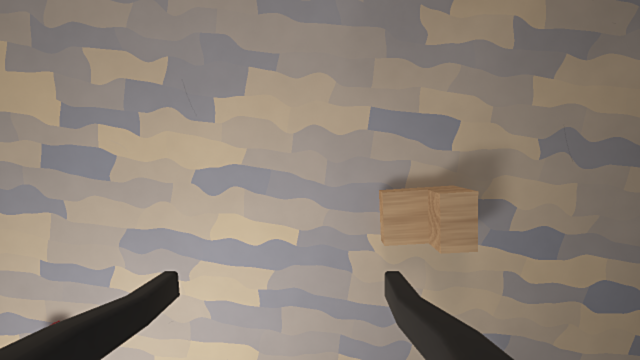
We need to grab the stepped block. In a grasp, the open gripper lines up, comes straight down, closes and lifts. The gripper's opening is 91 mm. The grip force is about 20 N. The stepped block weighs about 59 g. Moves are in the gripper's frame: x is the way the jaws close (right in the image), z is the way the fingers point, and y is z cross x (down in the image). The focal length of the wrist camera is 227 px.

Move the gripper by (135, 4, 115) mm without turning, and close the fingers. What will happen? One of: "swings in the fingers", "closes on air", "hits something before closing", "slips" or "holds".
holds

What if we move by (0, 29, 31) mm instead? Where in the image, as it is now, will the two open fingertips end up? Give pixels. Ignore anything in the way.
(216, 301) and (370, 302)

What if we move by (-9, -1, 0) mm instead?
(158, 282) and (362, 282)

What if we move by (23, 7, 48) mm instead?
(260, 252) and (400, 252)
